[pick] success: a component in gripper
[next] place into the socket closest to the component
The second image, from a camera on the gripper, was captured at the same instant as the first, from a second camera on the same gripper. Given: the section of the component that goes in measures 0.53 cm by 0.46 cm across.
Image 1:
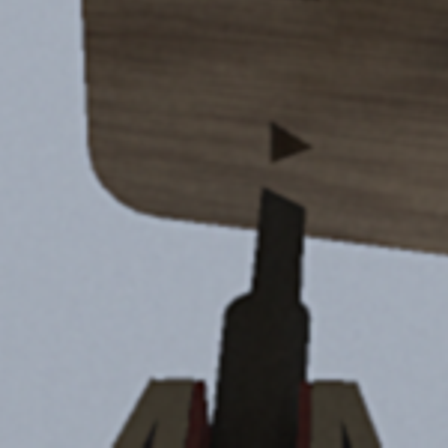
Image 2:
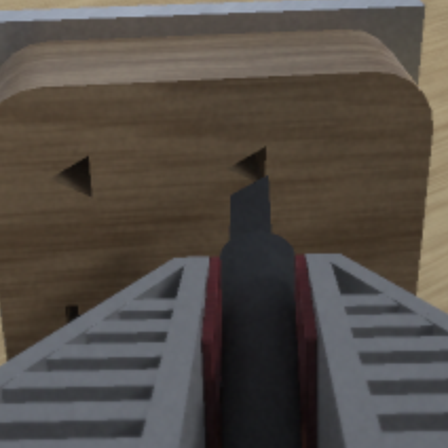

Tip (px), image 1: [276, 206]
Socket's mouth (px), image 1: [284, 144]
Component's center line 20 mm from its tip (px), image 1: [261, 380]
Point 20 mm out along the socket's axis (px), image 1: [244, 287]
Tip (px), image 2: [256, 193]
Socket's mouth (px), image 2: [252, 167]
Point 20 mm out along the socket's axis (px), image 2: [277, 249]
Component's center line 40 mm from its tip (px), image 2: [261, 429]
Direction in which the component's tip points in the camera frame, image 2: [-0.01, -0.47, 0.88]
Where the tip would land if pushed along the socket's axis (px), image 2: [246, 161]
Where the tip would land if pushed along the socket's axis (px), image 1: [291, 151]
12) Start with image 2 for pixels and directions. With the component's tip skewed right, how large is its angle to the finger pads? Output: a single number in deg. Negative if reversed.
0.0
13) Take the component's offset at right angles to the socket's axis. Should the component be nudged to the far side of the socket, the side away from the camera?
Yes
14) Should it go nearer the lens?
No
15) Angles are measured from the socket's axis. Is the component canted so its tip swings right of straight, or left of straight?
Right
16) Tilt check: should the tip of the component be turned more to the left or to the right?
left
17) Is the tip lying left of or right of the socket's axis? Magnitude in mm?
Left, 0.5 mm
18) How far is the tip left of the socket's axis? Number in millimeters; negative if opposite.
0.5
